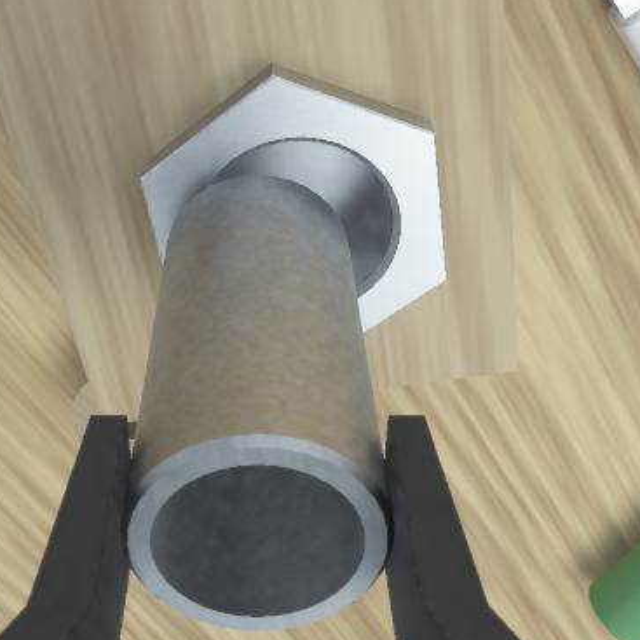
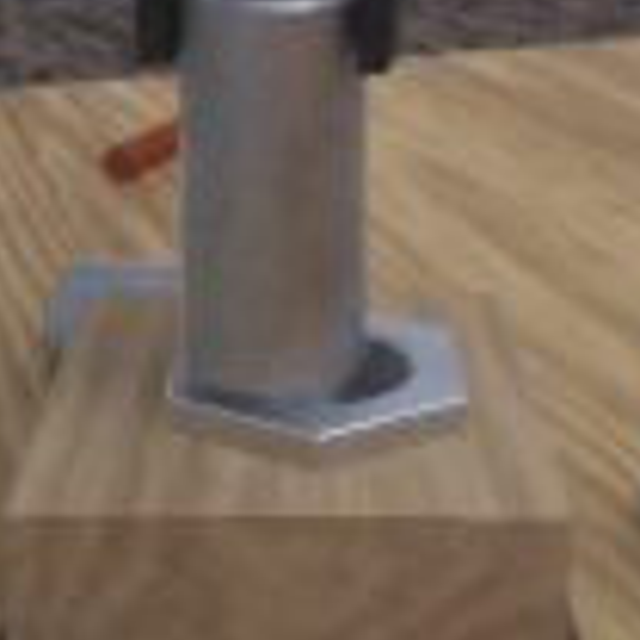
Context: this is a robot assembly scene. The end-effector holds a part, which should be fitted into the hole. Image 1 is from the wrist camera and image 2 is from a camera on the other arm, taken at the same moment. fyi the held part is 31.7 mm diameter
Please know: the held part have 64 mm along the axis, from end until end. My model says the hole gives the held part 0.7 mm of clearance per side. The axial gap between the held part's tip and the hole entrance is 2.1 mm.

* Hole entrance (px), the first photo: [298, 231]
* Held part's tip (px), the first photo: [257, 256]
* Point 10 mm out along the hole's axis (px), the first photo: [300, 261]
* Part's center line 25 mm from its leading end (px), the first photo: [257, 343]
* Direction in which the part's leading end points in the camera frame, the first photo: [0.00, -0.49, 0.87]
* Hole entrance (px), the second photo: [317, 360]
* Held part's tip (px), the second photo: [272, 355]
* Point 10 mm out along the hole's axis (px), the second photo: [317, 305]
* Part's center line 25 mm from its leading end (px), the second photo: [272, 213]
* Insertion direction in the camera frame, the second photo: [-0.01, 0.99, 0.15]
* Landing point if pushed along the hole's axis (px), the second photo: [272, 366]
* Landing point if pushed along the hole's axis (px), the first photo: [257, 250]

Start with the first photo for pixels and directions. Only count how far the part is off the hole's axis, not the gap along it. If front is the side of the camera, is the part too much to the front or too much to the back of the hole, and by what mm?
Too much to the back, 3.6 mm.

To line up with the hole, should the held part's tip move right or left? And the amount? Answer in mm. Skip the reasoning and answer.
7.2 mm right
